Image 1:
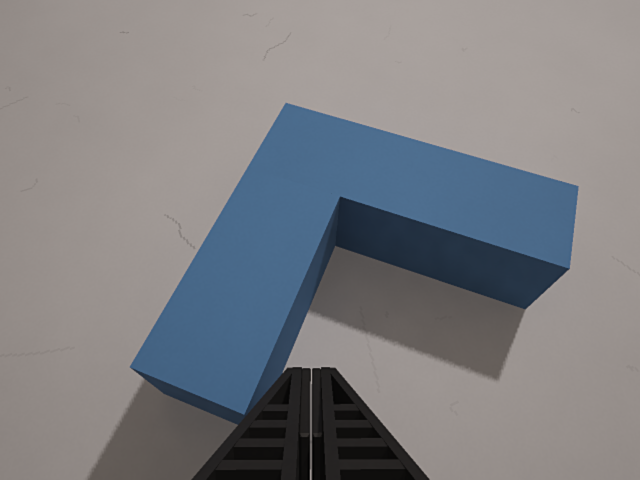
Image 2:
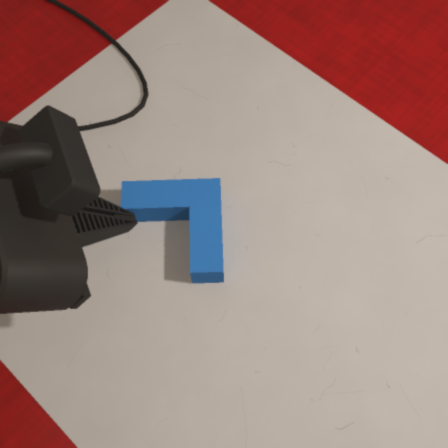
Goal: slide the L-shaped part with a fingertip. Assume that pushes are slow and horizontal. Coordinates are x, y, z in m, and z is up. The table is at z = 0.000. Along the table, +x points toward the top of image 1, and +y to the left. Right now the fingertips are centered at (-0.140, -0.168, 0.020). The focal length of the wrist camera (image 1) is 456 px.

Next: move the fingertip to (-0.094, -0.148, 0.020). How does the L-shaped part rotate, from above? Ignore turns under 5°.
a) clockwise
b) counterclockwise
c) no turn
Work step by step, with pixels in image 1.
The push goes from (311, 395) to (233, 205).
In image 1, it goes mostly up.
The center of mass is at (346, 238). Projected to the push's height, it's at (349, 221).
The push's line passes left of the center of mass.
Pushing up, left of the center of mass, turns it clockwise.
Answer: a
